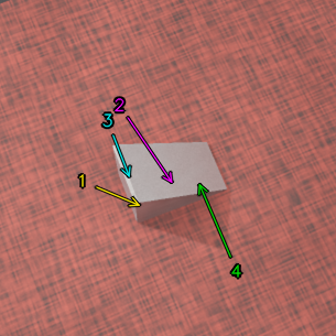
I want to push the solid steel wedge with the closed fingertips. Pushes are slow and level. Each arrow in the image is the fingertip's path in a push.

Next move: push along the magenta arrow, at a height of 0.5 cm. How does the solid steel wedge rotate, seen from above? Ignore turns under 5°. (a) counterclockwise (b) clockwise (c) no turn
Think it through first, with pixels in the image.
The push goes from [127, 117] to [171, 181].
In the image, it goes mostly down.
The center of mass is at [160, 179]. Projected to the push's height, it's at [159, 185].
The push's line passes right of the center of mass.
Pushing down, right of the center of mass, turns it clockwise.
Answer: b
